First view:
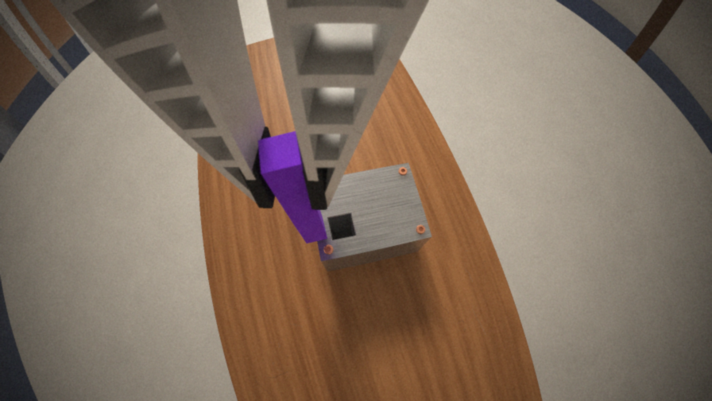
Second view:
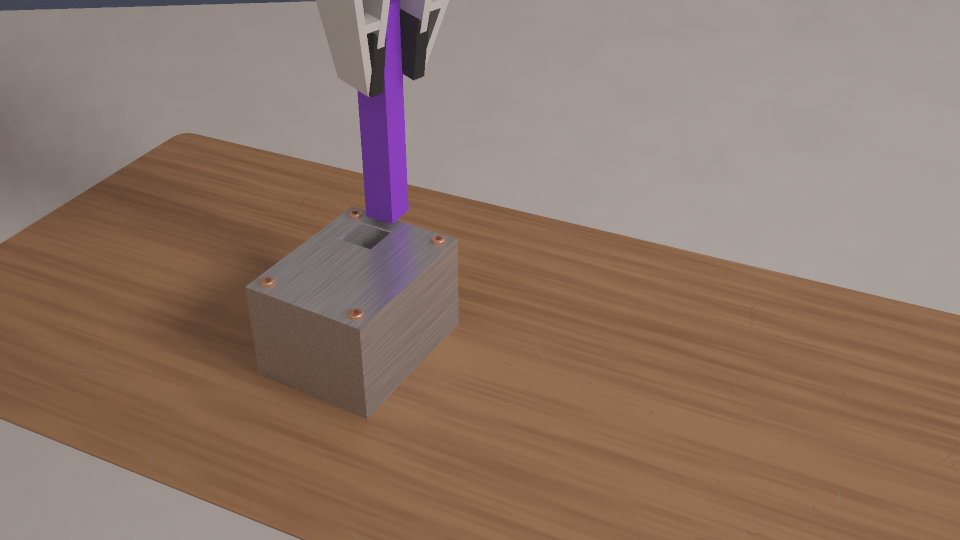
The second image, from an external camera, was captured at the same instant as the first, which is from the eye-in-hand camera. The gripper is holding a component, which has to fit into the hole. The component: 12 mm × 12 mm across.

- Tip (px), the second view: [387, 213]
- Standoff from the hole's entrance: 1.9 mm
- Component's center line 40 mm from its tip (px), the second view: [382, 120]
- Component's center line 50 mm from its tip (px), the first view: [298, 196]
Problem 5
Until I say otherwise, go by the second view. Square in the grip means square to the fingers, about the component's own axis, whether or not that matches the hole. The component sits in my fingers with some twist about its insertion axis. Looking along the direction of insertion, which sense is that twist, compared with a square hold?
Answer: Counterclockwise
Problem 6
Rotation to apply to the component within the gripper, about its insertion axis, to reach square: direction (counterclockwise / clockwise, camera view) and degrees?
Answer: clockwise, 16°
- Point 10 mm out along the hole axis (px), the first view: [340, 220]
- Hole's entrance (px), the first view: [341, 226]
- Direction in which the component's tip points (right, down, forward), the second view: [0.00, 0.83, 0.56]
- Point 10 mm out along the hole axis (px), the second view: [364, 212]
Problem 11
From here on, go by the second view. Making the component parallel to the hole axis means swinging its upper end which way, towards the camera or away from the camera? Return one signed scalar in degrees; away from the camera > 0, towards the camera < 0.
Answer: 0
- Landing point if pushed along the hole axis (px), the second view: [387, 217]
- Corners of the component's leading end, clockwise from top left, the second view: [366, 216], [382, 202], [408, 209], [392, 223]
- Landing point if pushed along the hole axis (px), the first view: [315, 231]
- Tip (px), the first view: [314, 231]
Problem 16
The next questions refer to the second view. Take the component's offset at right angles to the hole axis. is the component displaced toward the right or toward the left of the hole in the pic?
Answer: toward the right
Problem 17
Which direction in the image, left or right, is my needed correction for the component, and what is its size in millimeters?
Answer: Left, 9.0 mm
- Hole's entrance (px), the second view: [365, 235]
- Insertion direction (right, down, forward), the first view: [-0.01, 0.38, 0.93]
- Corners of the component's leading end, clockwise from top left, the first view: [302, 223], [323, 218], [327, 238], [306, 243]
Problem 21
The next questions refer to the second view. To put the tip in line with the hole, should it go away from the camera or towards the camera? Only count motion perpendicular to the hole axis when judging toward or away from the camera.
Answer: Towards
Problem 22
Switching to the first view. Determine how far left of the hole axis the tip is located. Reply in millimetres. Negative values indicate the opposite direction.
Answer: +15.3
